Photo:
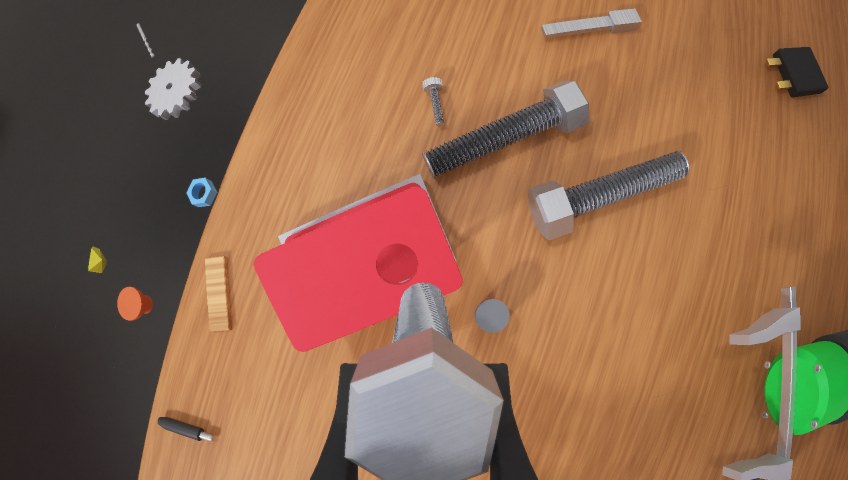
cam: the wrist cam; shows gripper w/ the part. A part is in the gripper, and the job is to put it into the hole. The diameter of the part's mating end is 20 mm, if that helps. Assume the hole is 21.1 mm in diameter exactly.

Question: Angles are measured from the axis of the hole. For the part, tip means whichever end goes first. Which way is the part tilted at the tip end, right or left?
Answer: Right

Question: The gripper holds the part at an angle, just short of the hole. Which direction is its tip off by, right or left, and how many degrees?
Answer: Right, 3 degrees

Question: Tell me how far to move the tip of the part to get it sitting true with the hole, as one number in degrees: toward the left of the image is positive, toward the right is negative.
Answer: 3°

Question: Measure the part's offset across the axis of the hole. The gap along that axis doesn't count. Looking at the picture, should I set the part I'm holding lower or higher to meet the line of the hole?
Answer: higher

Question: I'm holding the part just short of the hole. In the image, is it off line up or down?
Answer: down

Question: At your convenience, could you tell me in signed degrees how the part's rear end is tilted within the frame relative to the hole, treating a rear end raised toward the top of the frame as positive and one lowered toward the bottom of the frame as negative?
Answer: +3°

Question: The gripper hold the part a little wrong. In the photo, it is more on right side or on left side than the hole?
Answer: Right side

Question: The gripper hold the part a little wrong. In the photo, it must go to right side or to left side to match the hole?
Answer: Left side
